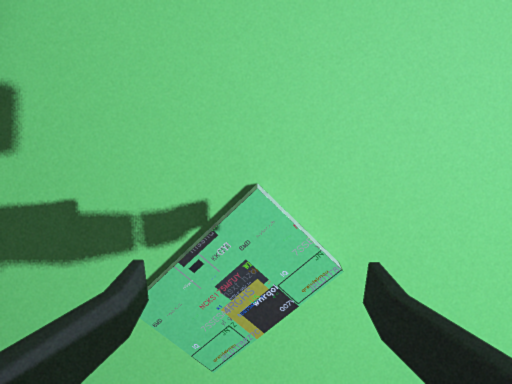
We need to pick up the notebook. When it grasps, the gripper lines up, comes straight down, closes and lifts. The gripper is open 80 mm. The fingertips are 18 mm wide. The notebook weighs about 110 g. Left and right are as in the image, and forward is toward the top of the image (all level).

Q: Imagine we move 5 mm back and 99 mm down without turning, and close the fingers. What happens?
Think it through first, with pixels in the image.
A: Open fingertips: [198, 200] and [316, 201]
Their height above the table: 7 mm
Way in: clear.
The fingers overlap it by 5 mm from their tips.
They meet a corner or a slope.
That's too steep for friction to hold.
Answer: It slips out as the fingers close.

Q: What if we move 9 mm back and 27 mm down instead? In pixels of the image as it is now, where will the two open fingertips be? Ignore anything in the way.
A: [169, 262] and [343, 264]

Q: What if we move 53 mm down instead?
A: [180, 221] and [332, 223]

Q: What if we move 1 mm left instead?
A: [144, 281] and [363, 283]

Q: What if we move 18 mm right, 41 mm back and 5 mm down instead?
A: [202, 356] and [392, 358]

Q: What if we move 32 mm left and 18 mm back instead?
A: [69, 320] and [276, 322]

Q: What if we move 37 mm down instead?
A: [172, 235] and [339, 237]

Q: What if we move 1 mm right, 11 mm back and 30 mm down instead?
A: [172, 263] and [342, 264]
